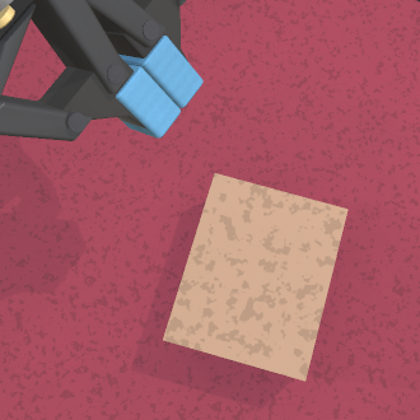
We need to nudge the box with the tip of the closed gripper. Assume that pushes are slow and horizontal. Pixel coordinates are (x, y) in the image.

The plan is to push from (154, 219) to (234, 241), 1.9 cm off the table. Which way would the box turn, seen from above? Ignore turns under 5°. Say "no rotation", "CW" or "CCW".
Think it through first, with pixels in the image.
In the image, it goes mostly right.
The center of mass is at (257, 277).
The push's line passes above the center of mass.
Pushing right, above the center of mass, turns it clockwise.
Answer: CW
